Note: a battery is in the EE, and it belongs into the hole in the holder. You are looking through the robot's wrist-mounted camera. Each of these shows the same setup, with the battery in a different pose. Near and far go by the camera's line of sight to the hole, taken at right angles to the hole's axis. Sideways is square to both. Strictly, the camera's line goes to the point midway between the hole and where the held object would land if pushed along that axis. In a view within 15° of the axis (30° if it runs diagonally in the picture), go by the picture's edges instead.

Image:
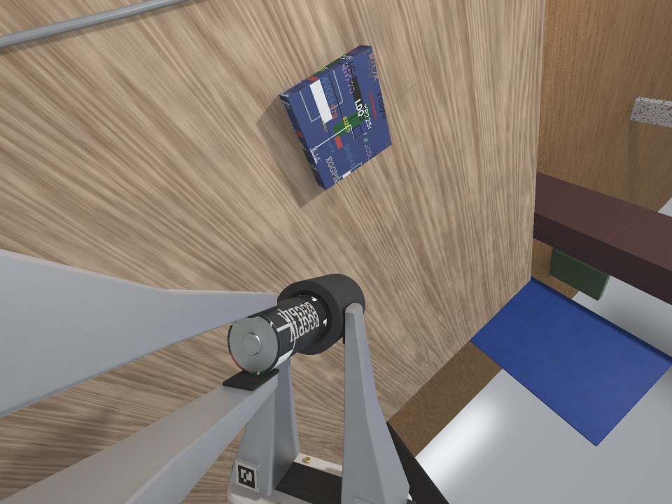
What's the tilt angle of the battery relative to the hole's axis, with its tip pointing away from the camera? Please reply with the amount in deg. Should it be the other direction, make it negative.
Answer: 0
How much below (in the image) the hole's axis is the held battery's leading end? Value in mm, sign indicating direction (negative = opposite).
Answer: 0.0
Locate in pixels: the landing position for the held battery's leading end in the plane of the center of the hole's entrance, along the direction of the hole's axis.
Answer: [306, 317]

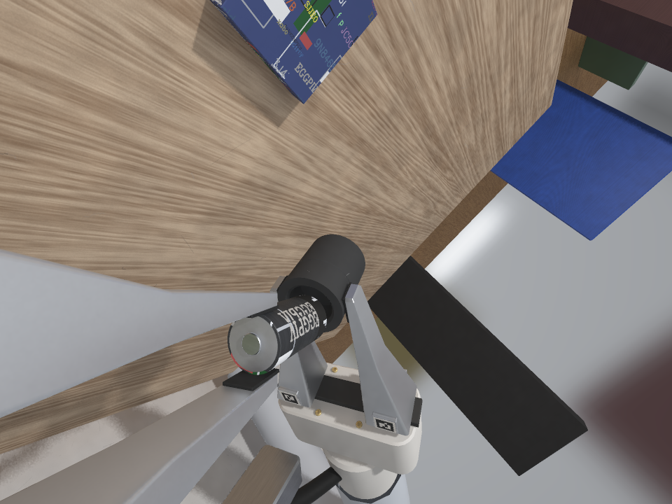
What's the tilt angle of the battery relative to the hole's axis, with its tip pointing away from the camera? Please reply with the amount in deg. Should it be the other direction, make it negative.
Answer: 27
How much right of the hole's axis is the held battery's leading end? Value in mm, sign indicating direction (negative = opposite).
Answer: 1.5
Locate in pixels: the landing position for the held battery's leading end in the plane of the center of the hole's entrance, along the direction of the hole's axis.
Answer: [312, 305]

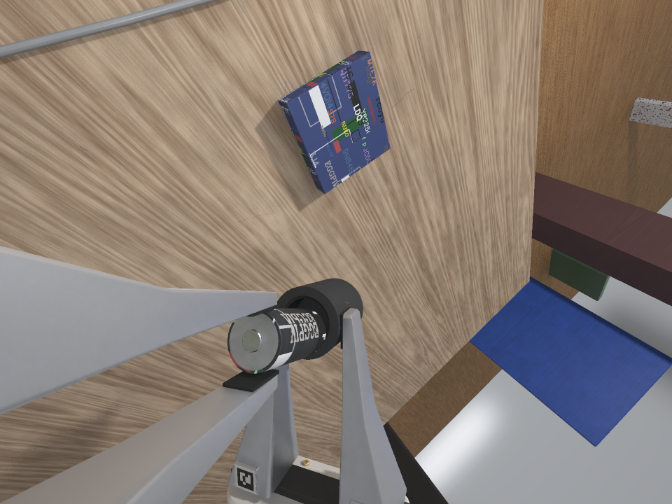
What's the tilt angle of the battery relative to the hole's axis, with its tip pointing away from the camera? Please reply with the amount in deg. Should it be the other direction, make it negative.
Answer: 6
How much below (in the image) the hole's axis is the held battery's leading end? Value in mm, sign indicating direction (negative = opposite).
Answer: 4.6
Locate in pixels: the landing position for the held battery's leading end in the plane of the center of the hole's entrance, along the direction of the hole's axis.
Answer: [306, 330]

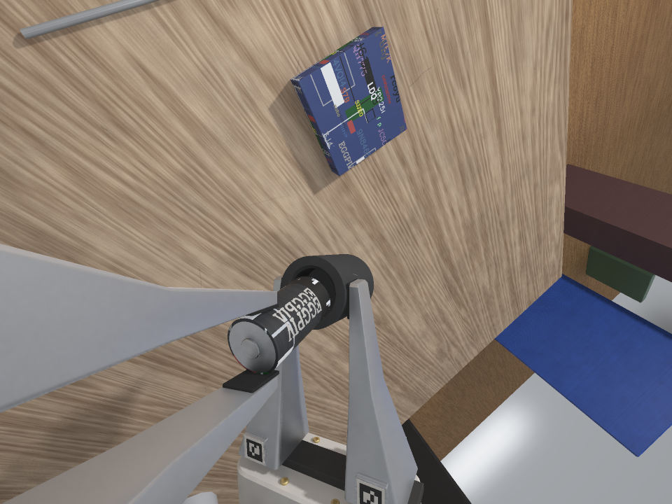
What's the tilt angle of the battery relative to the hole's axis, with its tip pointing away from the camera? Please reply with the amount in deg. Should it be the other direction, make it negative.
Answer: -5
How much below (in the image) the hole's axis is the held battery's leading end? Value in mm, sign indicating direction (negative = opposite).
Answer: 2.8
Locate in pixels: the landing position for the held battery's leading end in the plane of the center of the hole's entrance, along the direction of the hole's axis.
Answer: [312, 297]

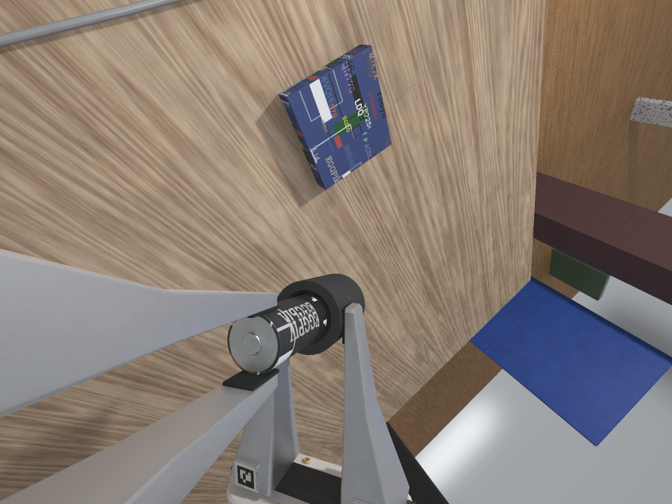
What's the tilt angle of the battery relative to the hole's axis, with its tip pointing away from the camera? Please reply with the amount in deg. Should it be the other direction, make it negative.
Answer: 0
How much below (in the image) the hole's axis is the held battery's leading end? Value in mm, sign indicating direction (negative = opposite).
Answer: 0.2
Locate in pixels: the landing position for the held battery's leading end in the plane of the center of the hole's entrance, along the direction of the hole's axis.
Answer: [305, 318]

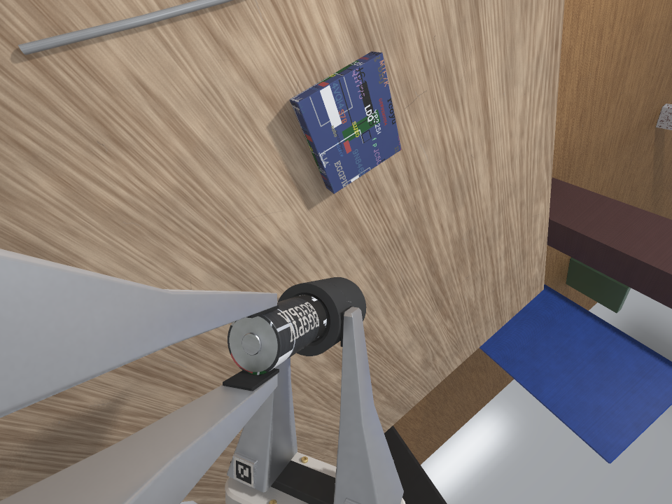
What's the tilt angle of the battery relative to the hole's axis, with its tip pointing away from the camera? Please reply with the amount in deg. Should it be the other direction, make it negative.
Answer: 2
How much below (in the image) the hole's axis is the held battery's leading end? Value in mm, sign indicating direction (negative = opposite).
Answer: -0.8
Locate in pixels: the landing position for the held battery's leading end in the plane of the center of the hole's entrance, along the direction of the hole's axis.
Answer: [308, 316]

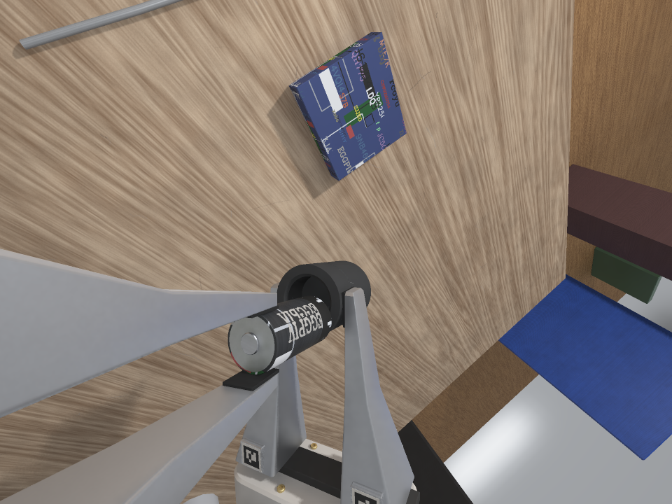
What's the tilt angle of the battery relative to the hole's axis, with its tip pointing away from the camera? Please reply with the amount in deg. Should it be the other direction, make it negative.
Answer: 0
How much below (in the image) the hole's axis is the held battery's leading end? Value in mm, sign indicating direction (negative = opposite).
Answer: 10.1
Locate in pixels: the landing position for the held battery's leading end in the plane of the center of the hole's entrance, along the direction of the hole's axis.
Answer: [312, 318]

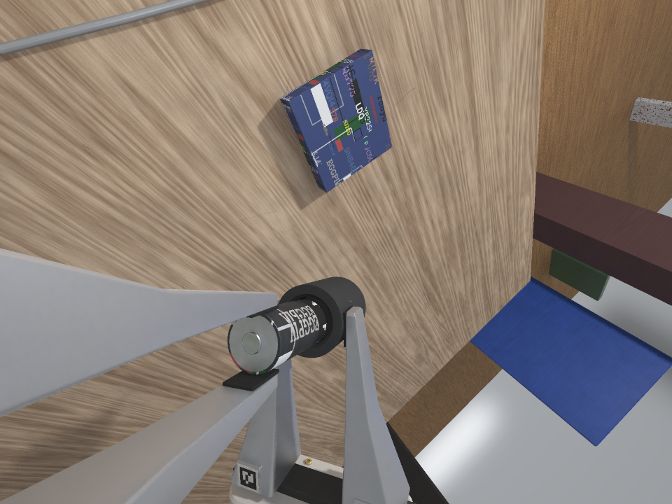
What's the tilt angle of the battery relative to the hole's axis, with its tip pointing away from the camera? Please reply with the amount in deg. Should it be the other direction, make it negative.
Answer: 2
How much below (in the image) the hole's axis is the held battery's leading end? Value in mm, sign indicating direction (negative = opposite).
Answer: 0.2
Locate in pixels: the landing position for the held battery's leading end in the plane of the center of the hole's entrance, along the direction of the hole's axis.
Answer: [306, 321]
